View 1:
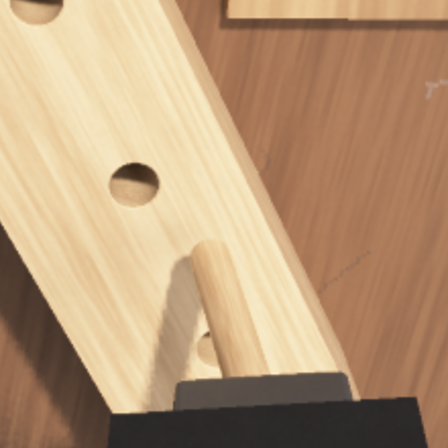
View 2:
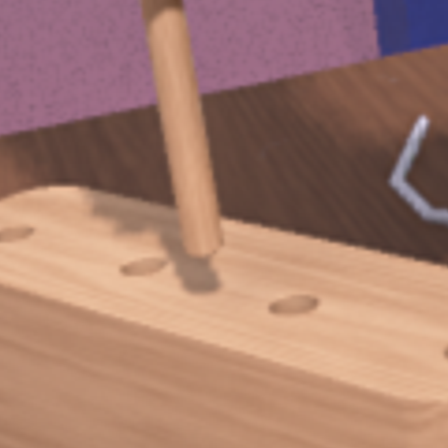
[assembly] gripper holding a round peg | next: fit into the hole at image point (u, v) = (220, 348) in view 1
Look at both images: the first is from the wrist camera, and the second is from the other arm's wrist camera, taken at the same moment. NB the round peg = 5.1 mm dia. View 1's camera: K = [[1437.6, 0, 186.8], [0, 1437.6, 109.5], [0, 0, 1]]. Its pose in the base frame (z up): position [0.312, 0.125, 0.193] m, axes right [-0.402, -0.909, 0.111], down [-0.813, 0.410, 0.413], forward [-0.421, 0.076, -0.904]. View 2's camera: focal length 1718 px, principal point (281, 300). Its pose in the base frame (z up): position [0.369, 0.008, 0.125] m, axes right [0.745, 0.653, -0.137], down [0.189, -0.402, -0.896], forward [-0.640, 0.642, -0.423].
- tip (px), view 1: (209, 255)
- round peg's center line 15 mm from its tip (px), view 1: (228, 317)
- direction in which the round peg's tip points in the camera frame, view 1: [-0.13, -0.37, 0.92]
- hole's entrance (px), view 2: (142, 266)
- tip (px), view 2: (204, 248)
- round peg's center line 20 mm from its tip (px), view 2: (179, 101)
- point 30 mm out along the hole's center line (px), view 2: (103, 57)
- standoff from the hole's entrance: 8.4 mm
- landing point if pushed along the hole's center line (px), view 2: (214, 308)
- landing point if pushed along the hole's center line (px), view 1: (201, 222)

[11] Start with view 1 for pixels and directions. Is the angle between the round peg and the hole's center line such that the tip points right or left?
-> left

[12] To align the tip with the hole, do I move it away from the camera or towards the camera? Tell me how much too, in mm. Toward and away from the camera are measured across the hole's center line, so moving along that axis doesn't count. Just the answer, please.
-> 19.6 mm away

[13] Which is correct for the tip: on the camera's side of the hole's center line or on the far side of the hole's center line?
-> camera's side

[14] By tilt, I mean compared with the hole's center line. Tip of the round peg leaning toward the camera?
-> No

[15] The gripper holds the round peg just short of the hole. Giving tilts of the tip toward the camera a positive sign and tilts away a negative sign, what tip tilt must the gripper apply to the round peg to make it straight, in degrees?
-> +2°
